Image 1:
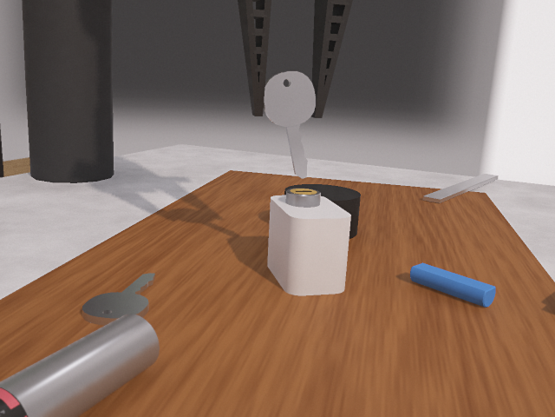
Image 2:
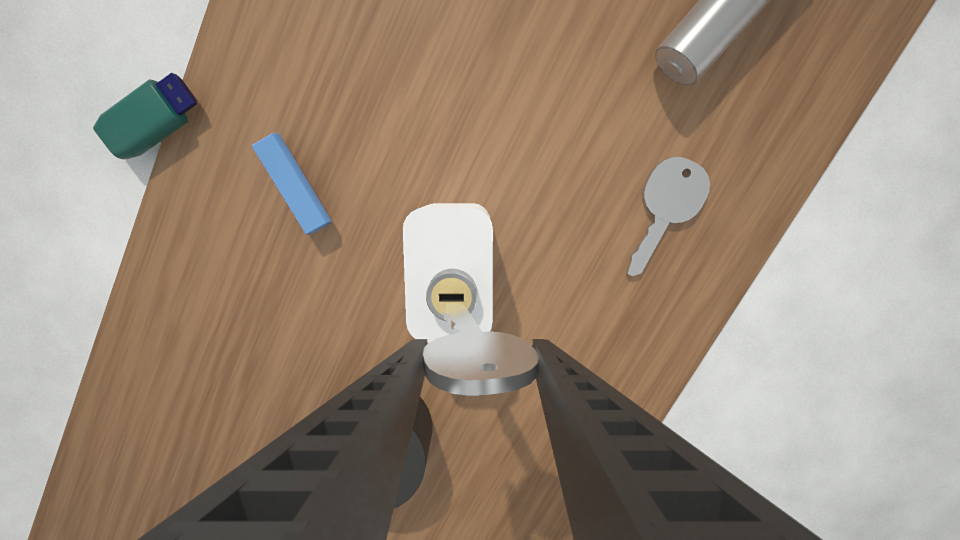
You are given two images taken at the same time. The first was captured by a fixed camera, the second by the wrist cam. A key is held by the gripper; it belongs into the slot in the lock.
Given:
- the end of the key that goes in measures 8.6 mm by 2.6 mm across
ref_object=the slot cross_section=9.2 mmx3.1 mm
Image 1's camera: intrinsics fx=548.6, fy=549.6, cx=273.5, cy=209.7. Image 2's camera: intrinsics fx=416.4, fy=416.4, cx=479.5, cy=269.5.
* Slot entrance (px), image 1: (303, 191)
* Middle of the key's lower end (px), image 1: (303, 177)
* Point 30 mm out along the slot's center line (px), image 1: (307, 135)
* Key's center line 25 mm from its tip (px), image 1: (295, 132)
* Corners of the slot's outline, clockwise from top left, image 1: (294, 190), (310, 190), (312, 192), (296, 192)
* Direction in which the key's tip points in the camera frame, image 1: [0.19, 0.94, 0.27]
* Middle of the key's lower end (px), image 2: (450, 306)
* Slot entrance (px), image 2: (451, 297)
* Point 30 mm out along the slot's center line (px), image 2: (444, 324)
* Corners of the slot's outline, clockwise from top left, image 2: (438, 293), (464, 293), (464, 301), (438, 301)
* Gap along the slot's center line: 7 mm
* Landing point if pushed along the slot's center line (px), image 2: (451, 301)
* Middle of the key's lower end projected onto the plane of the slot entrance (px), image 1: (302, 191)
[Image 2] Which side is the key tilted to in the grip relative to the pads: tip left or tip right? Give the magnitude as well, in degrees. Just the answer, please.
14.0° left
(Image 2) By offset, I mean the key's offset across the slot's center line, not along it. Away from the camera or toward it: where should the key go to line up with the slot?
Toward it
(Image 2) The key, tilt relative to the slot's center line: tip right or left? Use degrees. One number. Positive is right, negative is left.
-13.9
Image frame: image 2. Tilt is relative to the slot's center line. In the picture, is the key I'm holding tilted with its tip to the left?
Yes
